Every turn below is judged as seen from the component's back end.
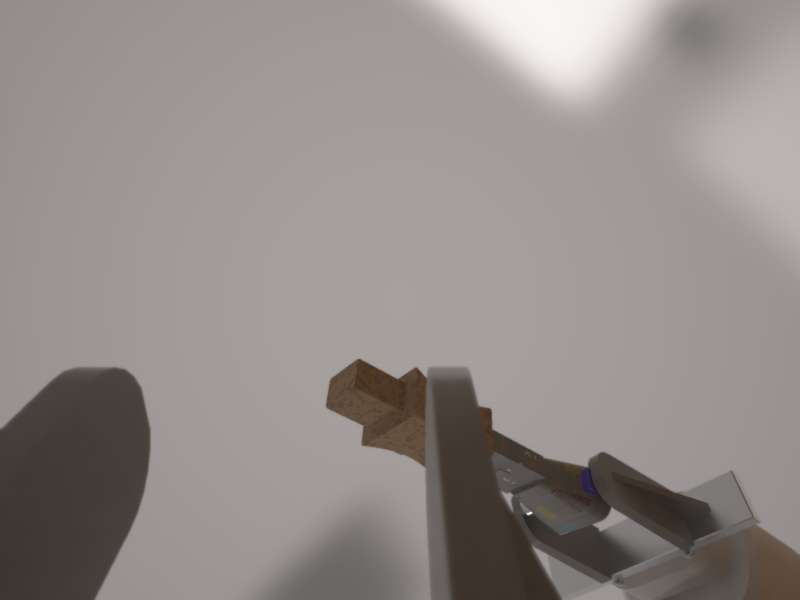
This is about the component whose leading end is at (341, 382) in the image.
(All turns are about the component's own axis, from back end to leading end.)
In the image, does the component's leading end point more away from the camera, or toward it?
Toward
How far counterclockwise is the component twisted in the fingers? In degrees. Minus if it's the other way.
6.8
